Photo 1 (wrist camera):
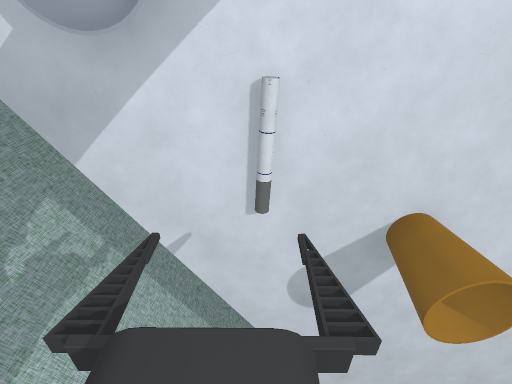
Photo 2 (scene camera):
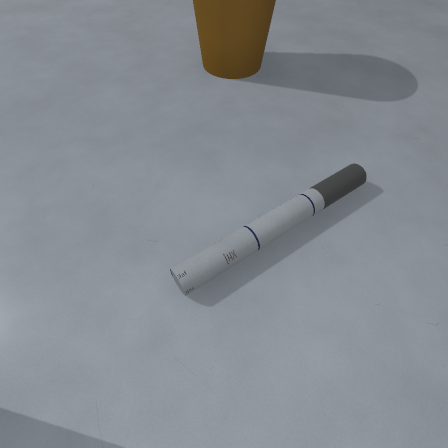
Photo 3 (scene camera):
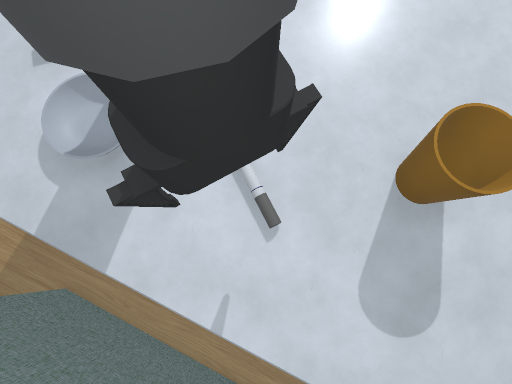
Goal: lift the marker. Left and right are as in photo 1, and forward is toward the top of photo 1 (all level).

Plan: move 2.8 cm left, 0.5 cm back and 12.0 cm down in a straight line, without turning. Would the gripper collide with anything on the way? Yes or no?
Yes
